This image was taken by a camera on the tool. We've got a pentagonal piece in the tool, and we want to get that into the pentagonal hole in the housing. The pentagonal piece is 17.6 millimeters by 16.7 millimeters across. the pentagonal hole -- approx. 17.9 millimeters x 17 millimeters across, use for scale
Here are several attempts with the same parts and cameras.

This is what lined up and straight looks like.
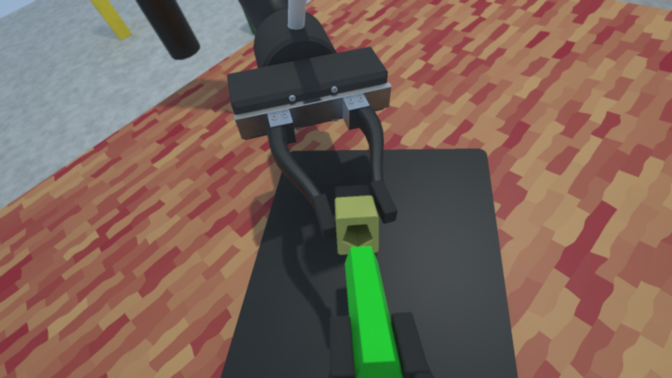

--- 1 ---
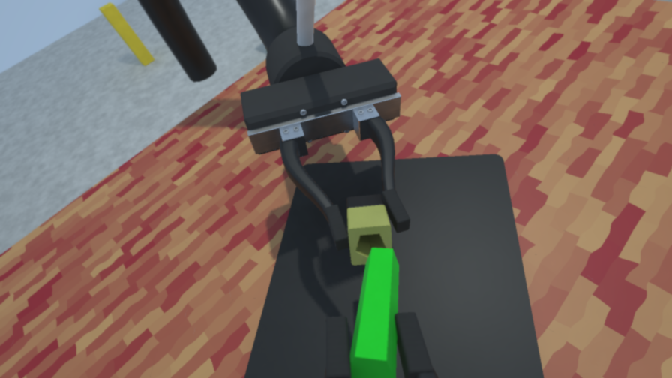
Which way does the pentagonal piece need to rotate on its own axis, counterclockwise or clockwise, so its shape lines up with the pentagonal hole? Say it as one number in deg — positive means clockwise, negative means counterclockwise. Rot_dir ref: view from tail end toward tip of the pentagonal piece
-3
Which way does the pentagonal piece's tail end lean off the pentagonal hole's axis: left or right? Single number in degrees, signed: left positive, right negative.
10
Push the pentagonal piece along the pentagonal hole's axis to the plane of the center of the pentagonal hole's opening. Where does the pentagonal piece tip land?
(378, 241)
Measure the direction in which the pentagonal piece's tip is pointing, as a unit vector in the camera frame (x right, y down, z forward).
[0.19, -0.42, 0.88]

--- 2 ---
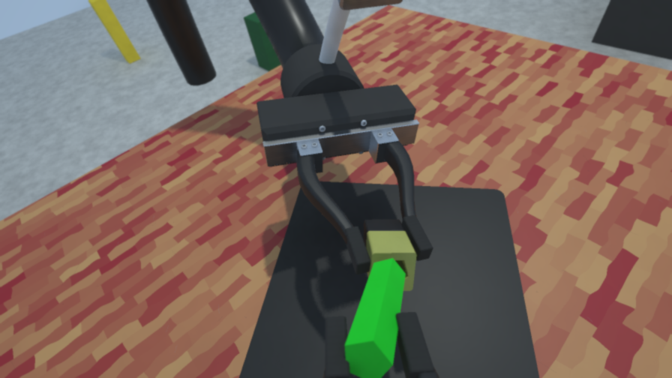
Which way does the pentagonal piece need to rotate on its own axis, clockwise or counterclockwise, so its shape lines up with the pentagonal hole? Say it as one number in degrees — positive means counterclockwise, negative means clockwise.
-23
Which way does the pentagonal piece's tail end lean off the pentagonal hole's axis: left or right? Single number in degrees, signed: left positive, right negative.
14
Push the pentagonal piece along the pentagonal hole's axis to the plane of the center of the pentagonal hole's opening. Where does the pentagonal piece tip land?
(385, 264)
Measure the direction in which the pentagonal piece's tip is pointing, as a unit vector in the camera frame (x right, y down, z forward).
[0.27, -0.24, 0.93]
